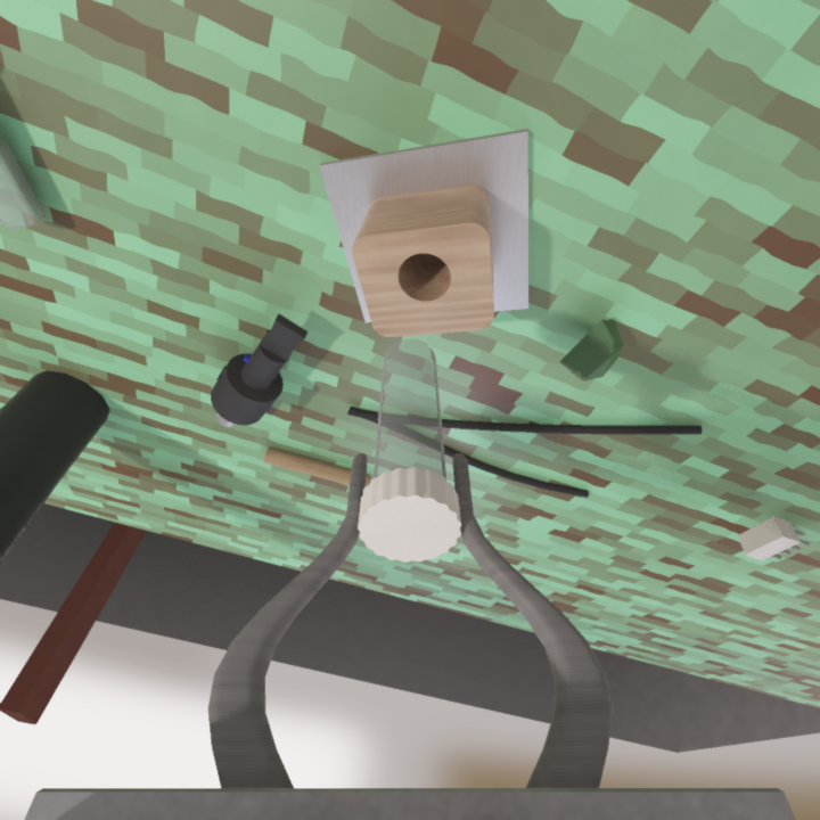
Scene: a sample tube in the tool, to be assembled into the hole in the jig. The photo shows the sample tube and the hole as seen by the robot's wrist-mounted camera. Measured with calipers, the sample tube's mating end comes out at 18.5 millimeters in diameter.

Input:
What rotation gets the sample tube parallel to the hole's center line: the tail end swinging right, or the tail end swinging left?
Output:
Left
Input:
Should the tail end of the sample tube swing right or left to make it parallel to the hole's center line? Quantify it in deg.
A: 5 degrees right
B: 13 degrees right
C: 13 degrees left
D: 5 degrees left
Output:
D
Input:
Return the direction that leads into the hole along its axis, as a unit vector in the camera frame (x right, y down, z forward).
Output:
[0.11, -0.71, 0.69]
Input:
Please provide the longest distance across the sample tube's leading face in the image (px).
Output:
47
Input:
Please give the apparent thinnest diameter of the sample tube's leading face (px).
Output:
41
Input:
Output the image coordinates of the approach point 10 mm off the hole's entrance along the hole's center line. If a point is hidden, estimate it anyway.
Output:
[422, 291]
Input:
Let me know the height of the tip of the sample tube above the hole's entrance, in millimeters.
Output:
46.6
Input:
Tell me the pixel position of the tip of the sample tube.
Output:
[409, 360]
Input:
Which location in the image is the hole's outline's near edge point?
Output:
[428, 253]
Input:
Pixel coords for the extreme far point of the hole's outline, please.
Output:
[420, 300]
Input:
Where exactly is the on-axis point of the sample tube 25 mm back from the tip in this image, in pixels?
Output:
[409, 402]
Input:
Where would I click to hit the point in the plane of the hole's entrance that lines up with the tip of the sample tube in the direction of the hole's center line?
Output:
[422, 290]
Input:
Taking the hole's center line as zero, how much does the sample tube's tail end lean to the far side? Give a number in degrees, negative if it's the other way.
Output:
-10
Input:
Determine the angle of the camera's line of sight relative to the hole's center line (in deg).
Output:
30
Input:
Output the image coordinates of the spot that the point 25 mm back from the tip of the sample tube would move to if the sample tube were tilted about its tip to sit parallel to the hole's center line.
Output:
[400, 411]
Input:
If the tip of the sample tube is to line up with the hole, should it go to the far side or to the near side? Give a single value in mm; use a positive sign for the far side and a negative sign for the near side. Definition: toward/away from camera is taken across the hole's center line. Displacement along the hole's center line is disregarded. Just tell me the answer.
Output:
-5.7
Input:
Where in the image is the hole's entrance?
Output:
[424, 278]
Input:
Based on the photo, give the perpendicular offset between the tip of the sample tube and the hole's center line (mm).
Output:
5.7
